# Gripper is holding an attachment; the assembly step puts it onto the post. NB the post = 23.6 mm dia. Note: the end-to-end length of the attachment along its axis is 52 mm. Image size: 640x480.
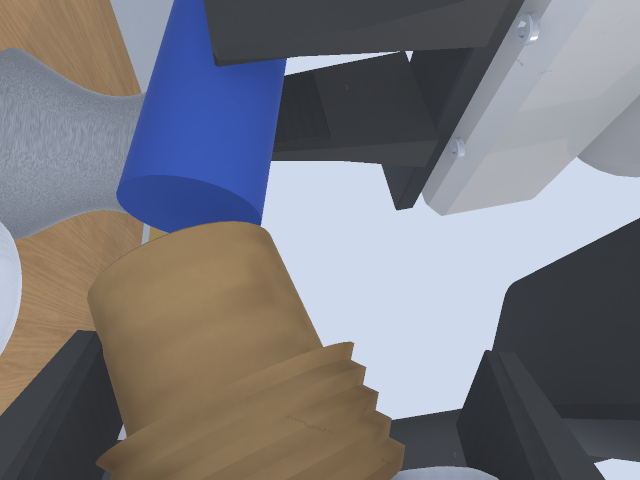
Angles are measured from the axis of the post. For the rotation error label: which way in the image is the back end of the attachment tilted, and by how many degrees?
Right, 29°
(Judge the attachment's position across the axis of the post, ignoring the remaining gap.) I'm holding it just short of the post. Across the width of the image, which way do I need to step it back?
To the left.
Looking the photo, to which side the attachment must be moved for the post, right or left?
Left
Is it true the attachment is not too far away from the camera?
Yes
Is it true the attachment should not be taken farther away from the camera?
No
